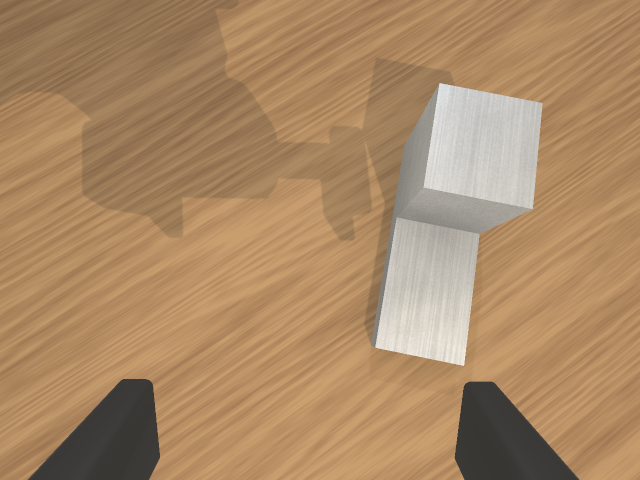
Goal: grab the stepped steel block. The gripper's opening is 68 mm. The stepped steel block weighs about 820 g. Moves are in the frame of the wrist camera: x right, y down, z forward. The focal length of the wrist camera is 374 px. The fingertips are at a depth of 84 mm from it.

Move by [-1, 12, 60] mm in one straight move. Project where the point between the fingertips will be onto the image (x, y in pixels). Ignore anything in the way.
[309, 377]

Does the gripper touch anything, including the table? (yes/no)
no

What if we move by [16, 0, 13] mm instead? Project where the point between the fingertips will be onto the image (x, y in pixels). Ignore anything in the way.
[373, 398]

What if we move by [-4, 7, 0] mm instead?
[292, 451]

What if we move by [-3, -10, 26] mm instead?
[301, 345]

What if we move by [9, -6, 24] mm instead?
[344, 360]

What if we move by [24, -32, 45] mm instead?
[382, 265]

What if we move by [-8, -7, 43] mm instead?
[289, 340]

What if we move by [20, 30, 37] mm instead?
[375, 460]
